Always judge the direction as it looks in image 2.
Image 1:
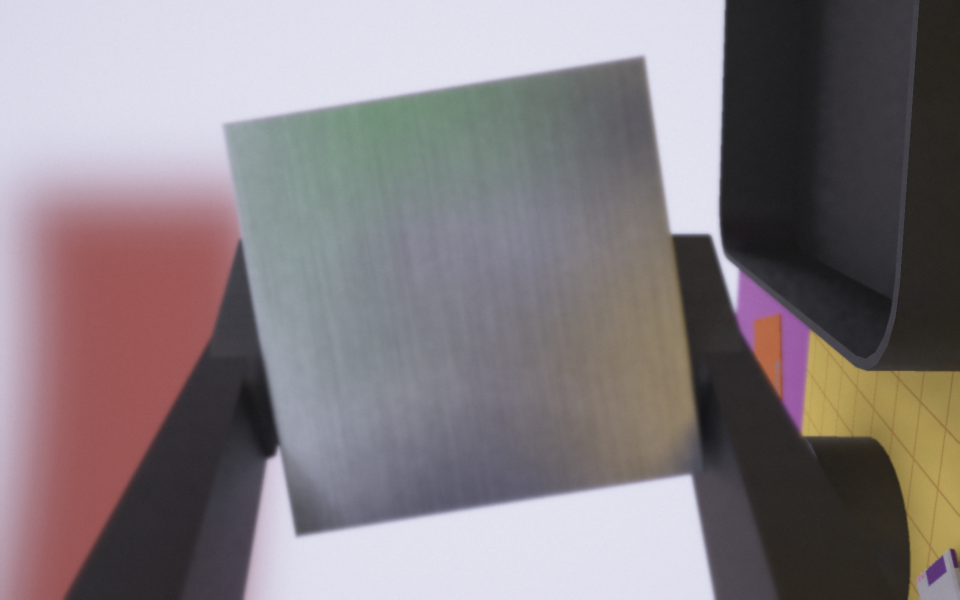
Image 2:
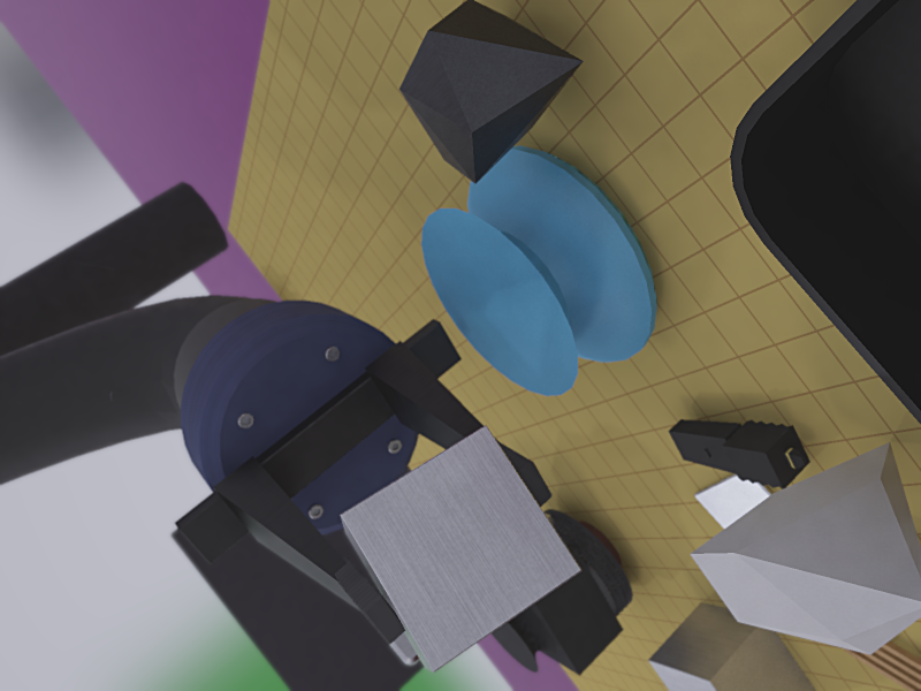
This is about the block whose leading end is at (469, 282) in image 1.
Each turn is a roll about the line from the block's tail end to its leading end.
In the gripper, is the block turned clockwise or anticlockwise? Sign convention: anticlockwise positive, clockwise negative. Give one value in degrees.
-8.7
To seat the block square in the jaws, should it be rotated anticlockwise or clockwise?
anticlockwise
